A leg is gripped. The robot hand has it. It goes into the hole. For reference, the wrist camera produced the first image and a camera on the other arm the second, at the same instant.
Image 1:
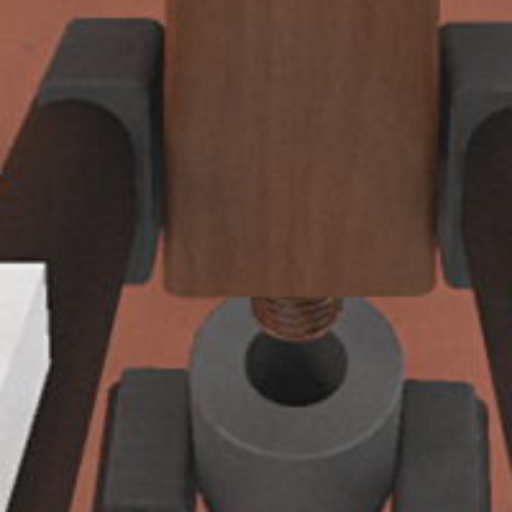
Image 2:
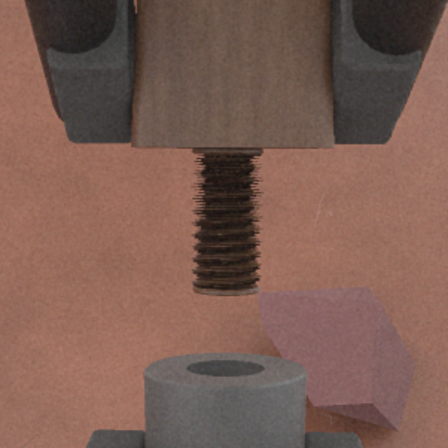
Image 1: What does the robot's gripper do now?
It's lined up and straight, so slide it straight in.
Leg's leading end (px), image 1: (296, 304)
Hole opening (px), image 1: (296, 362)
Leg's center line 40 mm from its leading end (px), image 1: (299, 32)
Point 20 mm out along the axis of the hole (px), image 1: (297, 251)
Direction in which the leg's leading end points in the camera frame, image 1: [0.00, 0.66, 0.76]
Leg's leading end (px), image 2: (226, 291)
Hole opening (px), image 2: (225, 368)
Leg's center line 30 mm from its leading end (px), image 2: (228, 55)
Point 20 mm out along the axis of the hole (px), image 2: (227, 223)
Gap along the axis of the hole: 0.011 m
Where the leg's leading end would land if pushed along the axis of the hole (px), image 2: (225, 368)
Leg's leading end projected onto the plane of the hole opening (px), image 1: (296, 362)
